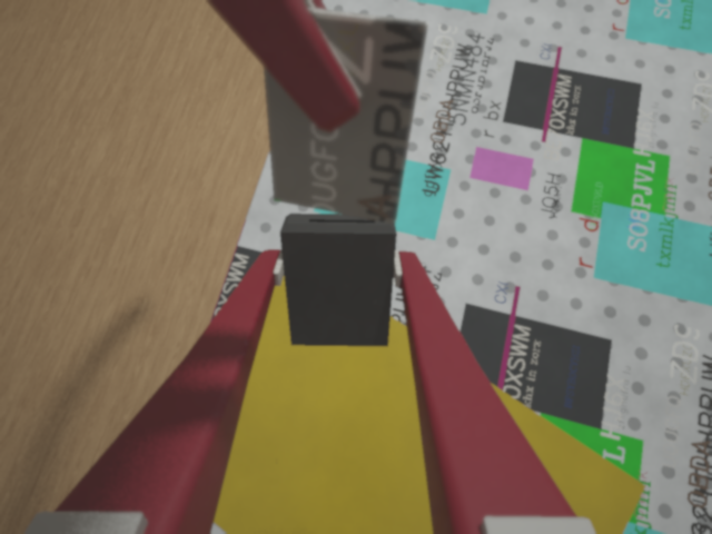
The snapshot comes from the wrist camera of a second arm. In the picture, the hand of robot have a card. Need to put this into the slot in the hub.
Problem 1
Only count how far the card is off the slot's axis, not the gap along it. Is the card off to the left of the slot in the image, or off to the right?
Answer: It's off to the left.
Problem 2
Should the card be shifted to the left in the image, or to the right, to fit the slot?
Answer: It should be shifted to the right.
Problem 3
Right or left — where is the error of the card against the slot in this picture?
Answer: Left
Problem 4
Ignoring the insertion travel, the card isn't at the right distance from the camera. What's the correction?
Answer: Move it farther from the camera.
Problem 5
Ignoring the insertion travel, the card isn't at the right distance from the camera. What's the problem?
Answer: It's too close to the camera.
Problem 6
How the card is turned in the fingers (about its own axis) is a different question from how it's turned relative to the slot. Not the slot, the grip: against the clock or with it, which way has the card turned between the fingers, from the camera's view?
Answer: with
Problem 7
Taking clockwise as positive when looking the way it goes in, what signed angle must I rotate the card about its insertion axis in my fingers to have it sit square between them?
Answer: -13.4°
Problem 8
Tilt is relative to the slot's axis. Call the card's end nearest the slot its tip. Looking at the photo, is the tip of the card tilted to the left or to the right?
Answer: To the left.
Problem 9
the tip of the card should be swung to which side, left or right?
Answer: right
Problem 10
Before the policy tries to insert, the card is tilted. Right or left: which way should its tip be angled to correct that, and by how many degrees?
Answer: Right, 2.9 degrees
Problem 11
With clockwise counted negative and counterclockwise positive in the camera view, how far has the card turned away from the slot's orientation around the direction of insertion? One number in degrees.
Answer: -13.4°
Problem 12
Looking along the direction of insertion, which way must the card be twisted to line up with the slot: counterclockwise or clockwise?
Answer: counterclockwise
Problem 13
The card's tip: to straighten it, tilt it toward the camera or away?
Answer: Toward, by 8.2°.
